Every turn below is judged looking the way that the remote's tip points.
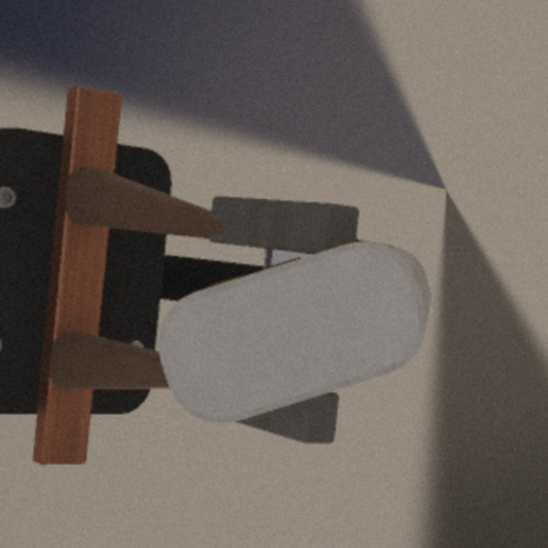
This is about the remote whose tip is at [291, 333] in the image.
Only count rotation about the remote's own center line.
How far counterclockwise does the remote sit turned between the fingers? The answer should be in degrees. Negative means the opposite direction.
-24
